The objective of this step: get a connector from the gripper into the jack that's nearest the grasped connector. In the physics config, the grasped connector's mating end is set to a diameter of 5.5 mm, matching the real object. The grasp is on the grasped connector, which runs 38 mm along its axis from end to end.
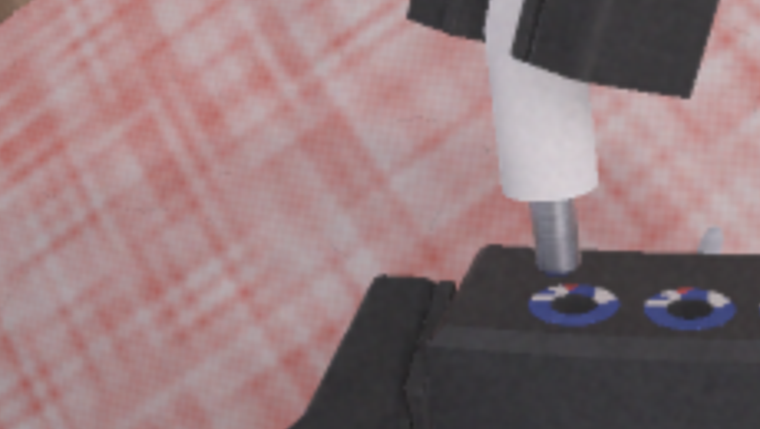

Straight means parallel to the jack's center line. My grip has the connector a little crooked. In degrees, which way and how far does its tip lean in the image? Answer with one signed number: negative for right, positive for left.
-5°
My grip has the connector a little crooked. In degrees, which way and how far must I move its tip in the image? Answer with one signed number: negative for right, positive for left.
5°
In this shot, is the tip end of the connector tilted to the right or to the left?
It's tilted to the right.
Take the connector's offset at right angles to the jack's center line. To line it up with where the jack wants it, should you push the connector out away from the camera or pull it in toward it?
Pull in
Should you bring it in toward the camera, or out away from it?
In toward the camera
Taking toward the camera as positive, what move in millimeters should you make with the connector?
4 mm
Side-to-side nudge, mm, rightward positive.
2 mm
